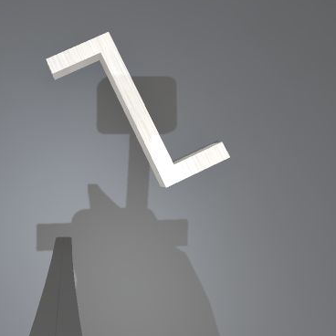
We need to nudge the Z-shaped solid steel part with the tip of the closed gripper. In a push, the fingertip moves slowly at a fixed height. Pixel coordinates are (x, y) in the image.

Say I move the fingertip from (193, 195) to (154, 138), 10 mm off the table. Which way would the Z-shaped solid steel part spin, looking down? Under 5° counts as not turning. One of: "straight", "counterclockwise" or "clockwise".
straight
